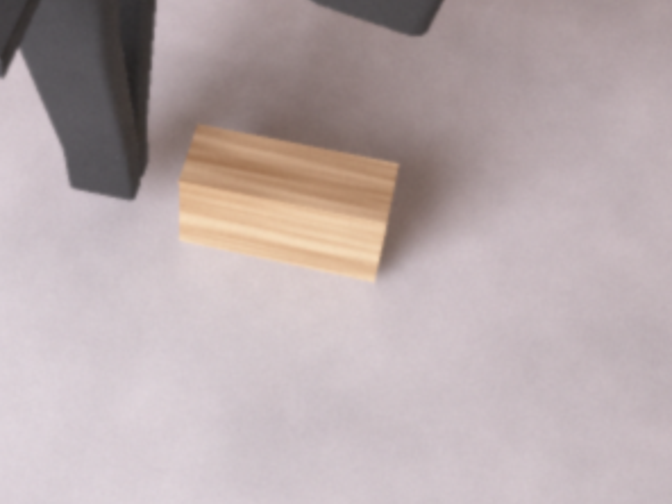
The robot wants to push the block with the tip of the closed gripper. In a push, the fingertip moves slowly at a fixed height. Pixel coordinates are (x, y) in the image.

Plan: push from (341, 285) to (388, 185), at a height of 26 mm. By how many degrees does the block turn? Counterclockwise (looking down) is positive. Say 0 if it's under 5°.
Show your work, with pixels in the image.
In the image, it goes mostly up.
The center of mass is at (286, 203). Projected to the push's height, it's at (288, 182).
The push's line passes right of the center of mass.
Pushing up, right of the center of mass, turns it counterclockwise.
Answer: 39
